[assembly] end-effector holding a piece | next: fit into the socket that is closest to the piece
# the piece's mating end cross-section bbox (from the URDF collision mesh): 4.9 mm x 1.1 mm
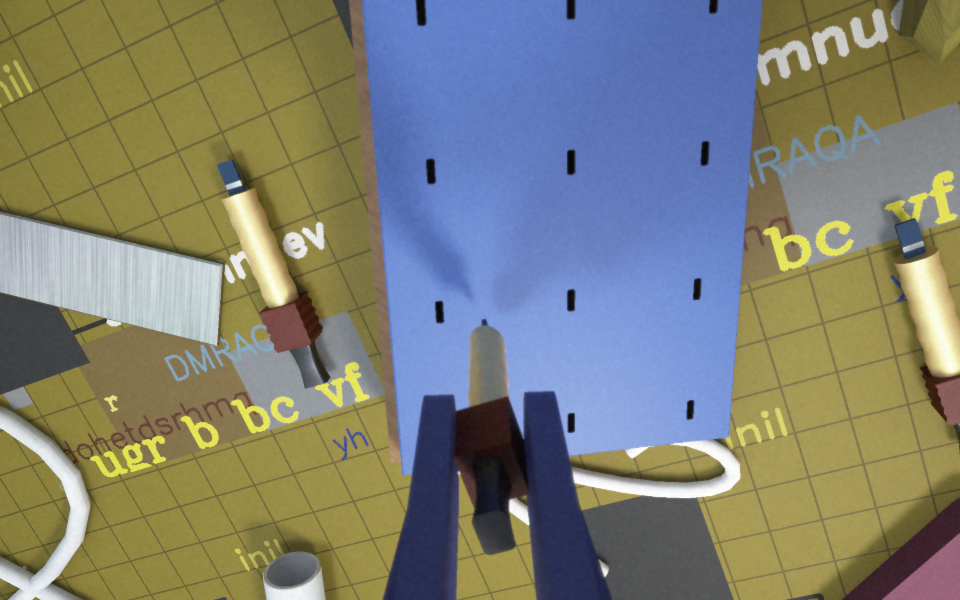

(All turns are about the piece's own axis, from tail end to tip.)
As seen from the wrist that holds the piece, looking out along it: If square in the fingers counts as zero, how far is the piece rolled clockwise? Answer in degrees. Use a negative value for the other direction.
-16
